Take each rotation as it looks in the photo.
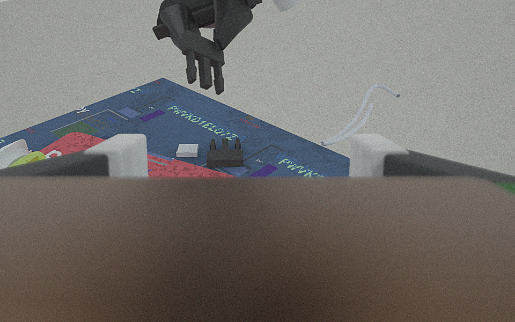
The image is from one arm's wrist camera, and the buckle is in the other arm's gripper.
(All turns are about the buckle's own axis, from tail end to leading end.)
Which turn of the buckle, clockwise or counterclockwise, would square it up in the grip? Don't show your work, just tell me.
clockwise
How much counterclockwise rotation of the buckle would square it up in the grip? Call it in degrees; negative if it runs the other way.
-31
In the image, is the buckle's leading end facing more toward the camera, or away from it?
toward
